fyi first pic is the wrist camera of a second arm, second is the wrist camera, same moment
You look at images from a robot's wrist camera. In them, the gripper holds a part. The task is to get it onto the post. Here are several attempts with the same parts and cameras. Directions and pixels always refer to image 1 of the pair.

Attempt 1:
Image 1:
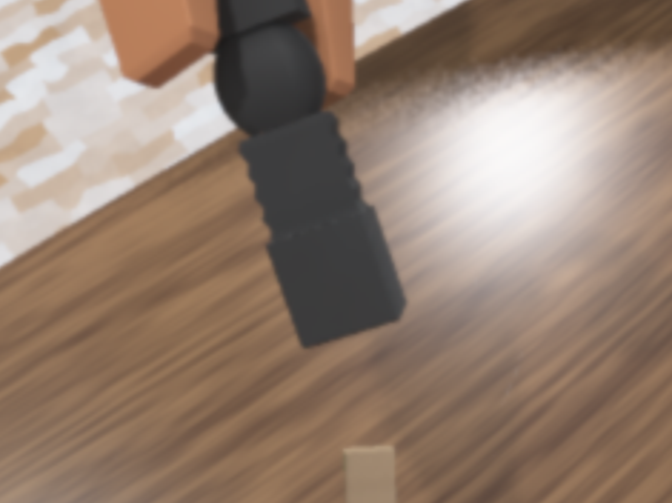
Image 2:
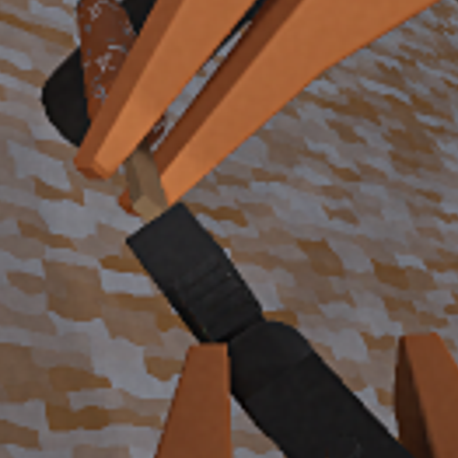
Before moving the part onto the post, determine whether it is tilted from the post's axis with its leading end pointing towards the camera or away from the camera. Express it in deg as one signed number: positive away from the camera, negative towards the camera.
6
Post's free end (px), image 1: [368, 449]
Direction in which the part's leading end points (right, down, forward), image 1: [0.33, 0.94, 0.02]

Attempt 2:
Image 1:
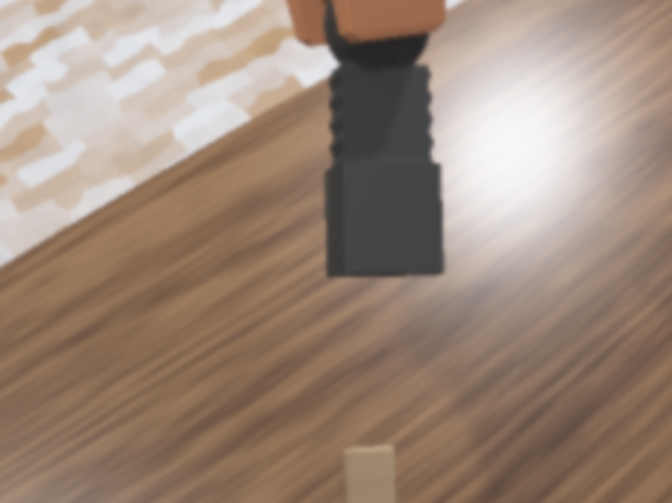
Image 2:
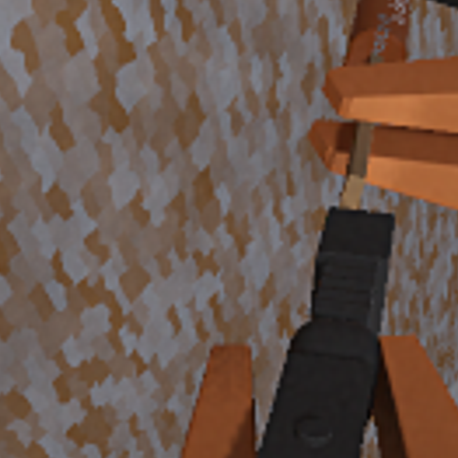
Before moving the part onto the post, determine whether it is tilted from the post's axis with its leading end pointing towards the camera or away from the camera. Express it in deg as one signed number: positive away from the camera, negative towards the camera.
-2
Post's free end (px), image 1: [368, 449]
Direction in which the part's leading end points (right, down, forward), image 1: [0.02, 1.00, -0.10]

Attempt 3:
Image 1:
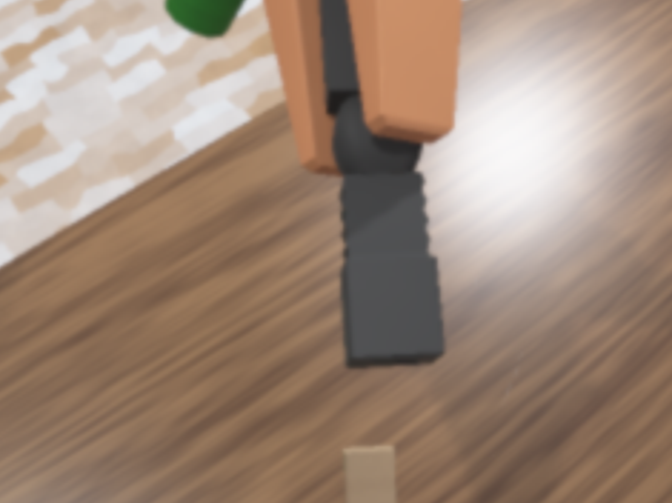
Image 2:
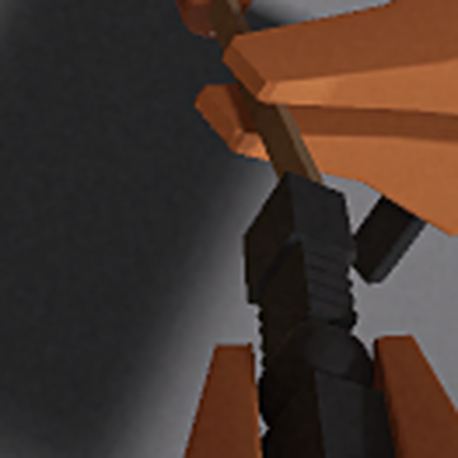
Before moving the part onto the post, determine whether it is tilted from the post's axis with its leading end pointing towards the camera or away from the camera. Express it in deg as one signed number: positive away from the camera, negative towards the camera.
-14
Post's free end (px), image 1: [368, 449]
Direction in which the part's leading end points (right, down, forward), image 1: [0.05, 0.95, -0.31]

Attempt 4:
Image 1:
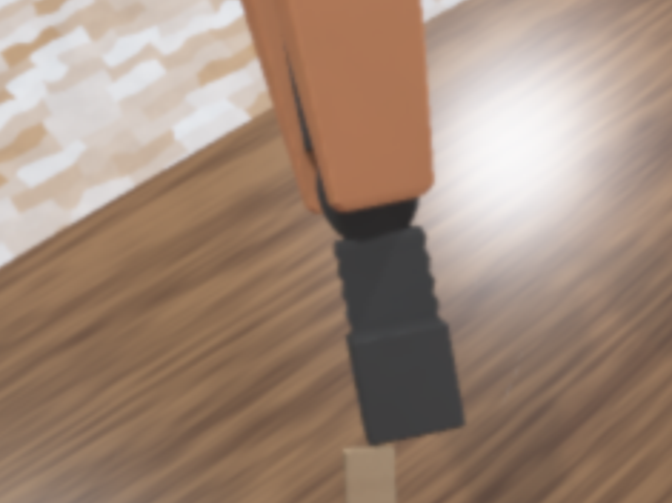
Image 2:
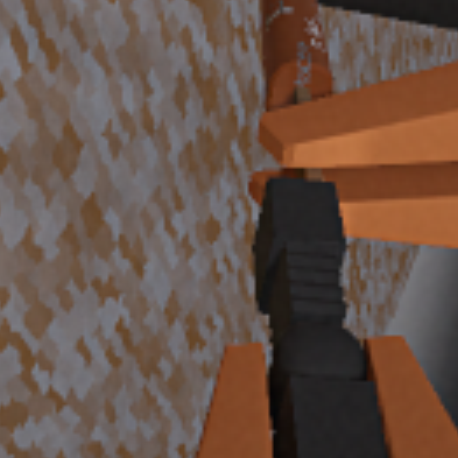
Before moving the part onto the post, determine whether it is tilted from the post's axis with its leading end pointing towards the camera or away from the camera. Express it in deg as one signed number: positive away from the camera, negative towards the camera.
5
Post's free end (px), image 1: [368, 449]
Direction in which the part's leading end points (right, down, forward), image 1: [0.19, 0.98, 0.00]

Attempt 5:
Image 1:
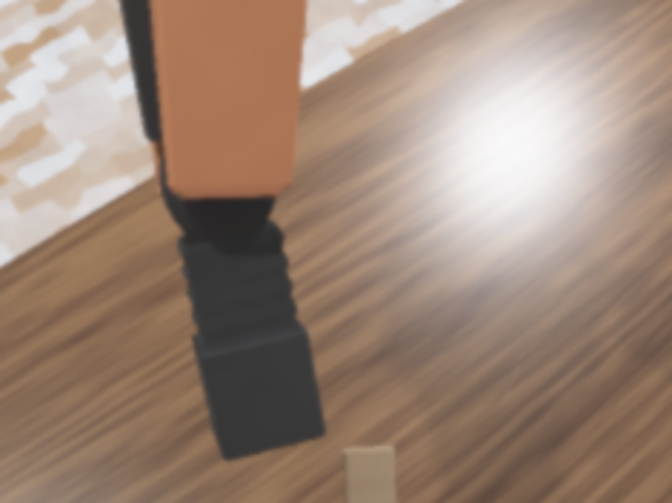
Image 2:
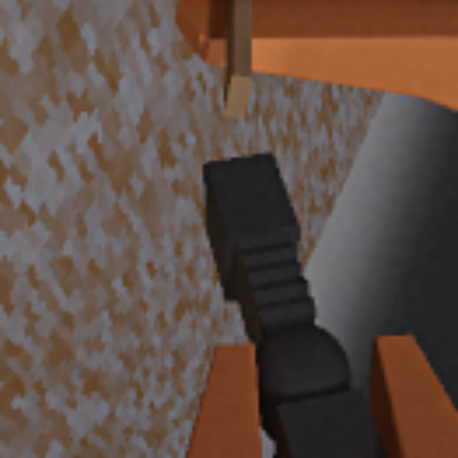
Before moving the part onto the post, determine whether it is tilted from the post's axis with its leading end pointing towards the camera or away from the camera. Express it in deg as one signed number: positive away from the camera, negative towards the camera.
15
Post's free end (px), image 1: [368, 449]
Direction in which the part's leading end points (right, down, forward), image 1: [0.17, 0.97, 0.19]
